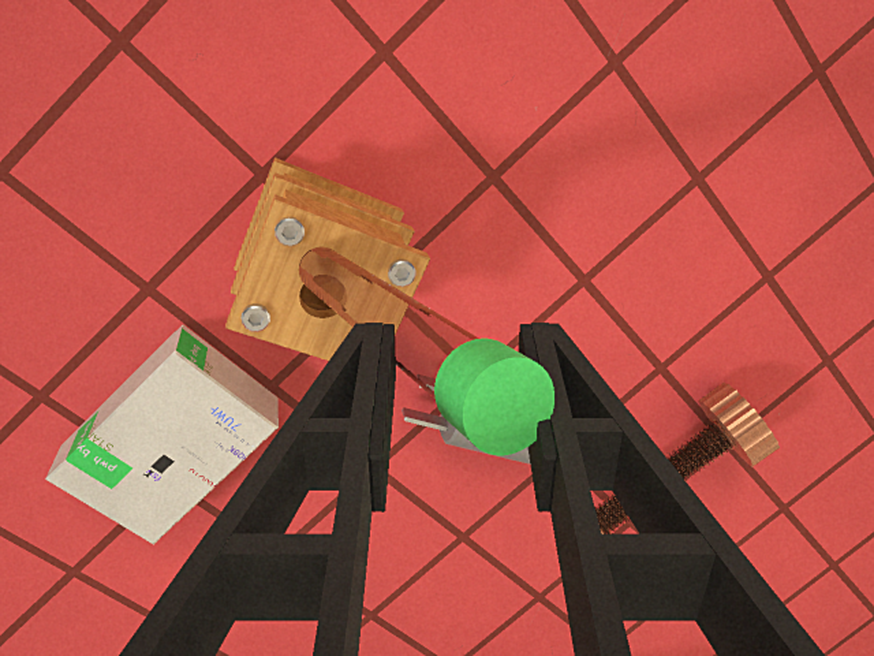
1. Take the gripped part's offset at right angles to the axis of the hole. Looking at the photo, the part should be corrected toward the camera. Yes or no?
No
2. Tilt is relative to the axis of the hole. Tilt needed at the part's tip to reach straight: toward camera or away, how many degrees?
Toward, 7°
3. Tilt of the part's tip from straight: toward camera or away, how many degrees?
Away, 7°
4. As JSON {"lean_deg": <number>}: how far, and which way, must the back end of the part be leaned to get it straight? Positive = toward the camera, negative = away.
{"lean_deg": -7}
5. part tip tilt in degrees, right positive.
-12
